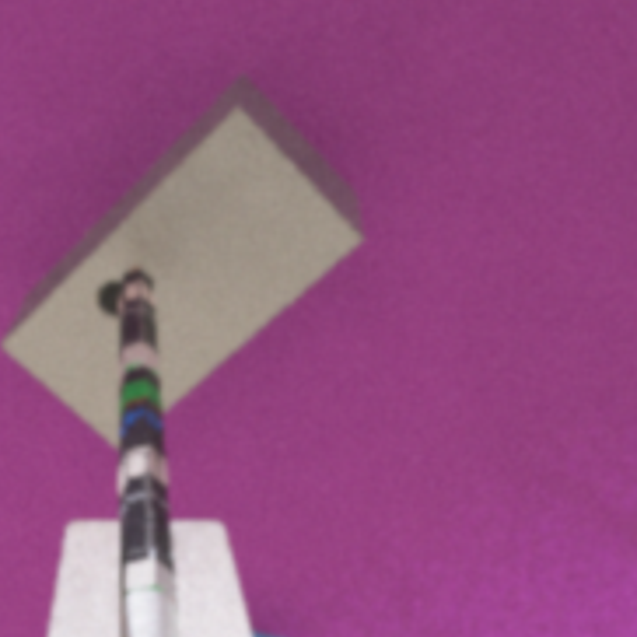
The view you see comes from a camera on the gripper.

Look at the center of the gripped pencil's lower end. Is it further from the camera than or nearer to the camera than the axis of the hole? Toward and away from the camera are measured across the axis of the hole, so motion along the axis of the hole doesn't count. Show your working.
Leading end at (135, 267), hole at (116, 300)
Gap along the axis ≈ 2.5 mm
Pushed straight in, it lands at (137, 262)
Its miss has a component of 42.4 px nearer to the camera
Scale that way ≈ 4.47 px/mm
Offset = 42.4 / 4.47 = 9.5 mm
Answer: Nearer

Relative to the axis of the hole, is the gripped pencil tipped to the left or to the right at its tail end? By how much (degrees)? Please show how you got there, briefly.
Leading end at (135, 267)
50 mm back along its center line: (139, 377)
If it were straight, that would be at (101, 374)
The difference has a component of 37.5 px to the right
At about 5.96 px/mm, that's 37.5 / 5.96 = 6.3 mm
Its tail end leans asin(6.3 / 50) = 7° that way, so its leading end points to the left
Answer: 7° right

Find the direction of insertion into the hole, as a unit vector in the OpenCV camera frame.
[0.13, -0.54, 0.83]

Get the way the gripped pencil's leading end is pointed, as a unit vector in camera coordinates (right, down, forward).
[0.00, -0.55, 0.84]
